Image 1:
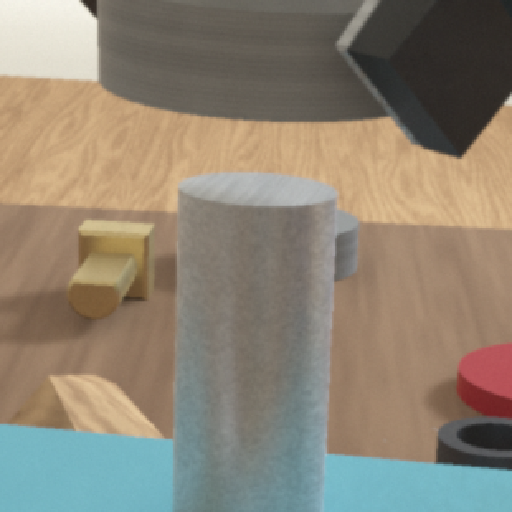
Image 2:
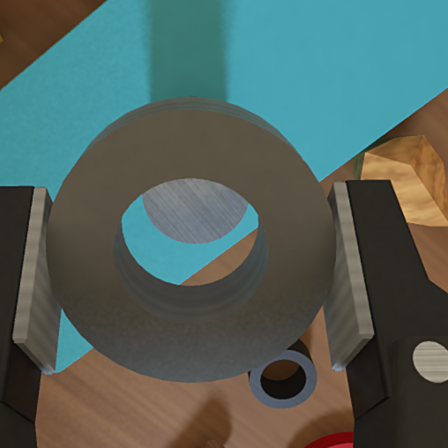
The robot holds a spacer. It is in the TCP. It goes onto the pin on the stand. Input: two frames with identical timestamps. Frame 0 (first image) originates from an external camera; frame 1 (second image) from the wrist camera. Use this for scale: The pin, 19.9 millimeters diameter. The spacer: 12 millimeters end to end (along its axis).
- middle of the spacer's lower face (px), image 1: (270, 86)
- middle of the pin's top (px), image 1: (258, 188)
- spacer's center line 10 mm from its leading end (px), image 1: (272, 4)
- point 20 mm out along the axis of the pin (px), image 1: (263, 28)
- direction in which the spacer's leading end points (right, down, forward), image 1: [-0.07, 0.94, 0.35]
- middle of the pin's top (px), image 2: (195, 194)
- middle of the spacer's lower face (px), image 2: (189, 222)
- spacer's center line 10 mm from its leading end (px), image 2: (190, 246)
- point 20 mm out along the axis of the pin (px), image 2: (200, 238)
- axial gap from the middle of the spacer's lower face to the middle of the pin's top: 13 mm
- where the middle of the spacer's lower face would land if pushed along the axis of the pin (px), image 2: (188, 195)
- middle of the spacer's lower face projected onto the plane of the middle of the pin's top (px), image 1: (267, 191)
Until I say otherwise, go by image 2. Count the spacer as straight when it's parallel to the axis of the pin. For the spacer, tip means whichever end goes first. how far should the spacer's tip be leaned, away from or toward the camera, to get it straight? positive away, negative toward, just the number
-1.9°
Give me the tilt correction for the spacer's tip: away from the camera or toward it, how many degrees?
Toward the camera, 1.9°
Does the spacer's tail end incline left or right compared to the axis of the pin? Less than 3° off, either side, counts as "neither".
neither
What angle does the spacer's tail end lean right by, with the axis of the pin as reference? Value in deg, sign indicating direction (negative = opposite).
-1.0
